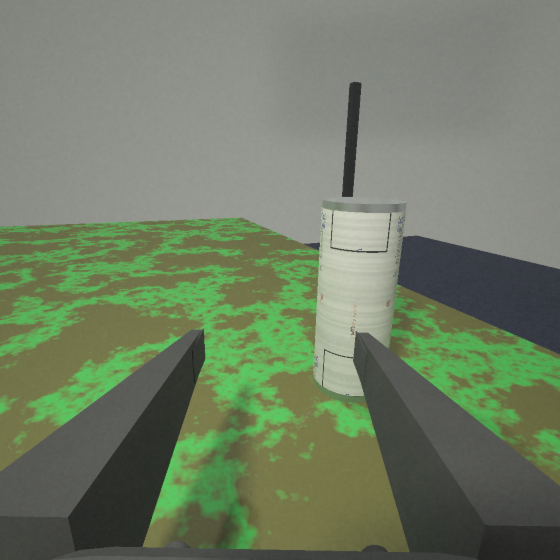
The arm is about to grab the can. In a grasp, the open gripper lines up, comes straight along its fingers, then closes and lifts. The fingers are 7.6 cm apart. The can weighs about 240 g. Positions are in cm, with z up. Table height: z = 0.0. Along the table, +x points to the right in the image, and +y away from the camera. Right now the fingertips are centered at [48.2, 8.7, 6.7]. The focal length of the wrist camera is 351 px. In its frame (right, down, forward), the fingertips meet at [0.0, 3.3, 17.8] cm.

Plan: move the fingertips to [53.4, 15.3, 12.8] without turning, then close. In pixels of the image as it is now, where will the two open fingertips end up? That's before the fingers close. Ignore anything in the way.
[302, 209] and [421, 211]

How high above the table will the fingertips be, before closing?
12.8 cm

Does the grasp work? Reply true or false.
true

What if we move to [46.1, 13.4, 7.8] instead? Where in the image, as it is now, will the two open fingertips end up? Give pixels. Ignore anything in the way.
[185, 292] and [307, 294]
